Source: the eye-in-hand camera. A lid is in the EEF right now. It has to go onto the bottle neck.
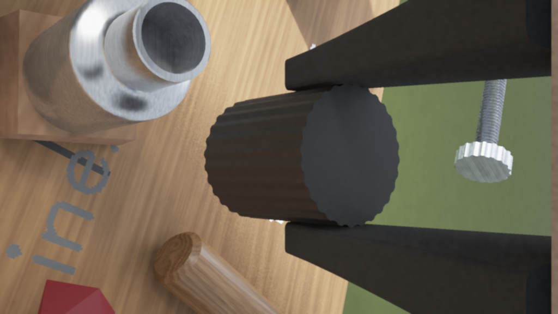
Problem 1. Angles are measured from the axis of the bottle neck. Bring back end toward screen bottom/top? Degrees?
Toward screen top, 1.6°

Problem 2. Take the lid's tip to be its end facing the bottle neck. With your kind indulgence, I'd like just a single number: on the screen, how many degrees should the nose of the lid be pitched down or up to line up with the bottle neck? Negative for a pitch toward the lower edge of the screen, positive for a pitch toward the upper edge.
-1.6°

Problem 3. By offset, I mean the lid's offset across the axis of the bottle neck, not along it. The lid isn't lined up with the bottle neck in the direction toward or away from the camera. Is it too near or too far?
Too far

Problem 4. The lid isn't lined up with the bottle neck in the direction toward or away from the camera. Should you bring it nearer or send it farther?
Nearer

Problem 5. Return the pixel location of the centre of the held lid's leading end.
(254, 158)

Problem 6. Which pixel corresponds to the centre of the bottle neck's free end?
(174, 38)

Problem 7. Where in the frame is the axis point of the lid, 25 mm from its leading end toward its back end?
(346, 155)

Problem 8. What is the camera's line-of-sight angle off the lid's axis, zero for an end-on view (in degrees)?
37.1 degrees

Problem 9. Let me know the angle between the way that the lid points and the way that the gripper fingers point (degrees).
5.0 degrees

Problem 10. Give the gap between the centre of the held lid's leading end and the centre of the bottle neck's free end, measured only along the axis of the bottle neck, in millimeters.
9.2 mm

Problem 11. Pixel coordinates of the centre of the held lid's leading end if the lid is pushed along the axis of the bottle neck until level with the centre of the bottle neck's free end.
(228, 160)

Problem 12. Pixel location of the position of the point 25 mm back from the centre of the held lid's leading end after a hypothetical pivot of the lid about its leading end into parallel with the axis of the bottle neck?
(345, 151)
